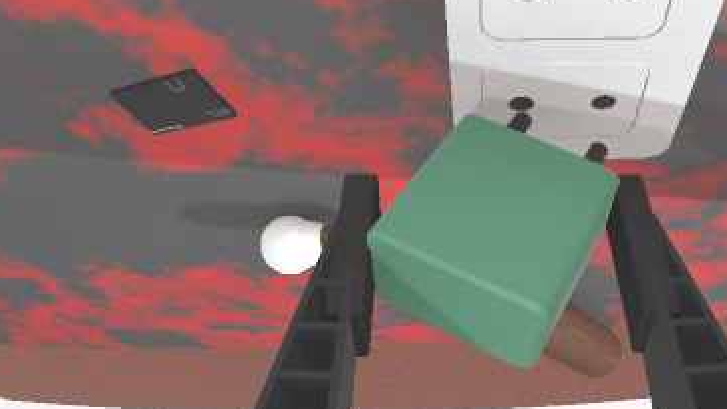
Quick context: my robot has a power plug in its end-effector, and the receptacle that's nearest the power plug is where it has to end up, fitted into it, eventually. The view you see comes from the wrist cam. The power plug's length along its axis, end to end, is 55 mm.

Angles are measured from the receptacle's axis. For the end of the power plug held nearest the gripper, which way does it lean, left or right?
left
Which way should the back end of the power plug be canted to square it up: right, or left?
It should be canted right.
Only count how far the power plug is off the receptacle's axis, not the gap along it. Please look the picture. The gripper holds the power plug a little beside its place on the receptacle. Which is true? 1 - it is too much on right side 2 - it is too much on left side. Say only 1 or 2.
2
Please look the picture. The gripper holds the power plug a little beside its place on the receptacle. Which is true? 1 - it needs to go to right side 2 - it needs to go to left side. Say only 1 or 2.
1
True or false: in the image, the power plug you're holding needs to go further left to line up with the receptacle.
False
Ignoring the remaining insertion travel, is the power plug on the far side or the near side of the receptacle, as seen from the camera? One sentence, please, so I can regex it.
It is on the far side.
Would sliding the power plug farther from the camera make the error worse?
Yes
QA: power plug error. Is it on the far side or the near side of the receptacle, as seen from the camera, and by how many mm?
Far side, 4 mm
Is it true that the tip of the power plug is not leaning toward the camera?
Yes
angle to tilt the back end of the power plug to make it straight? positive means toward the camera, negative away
-23°
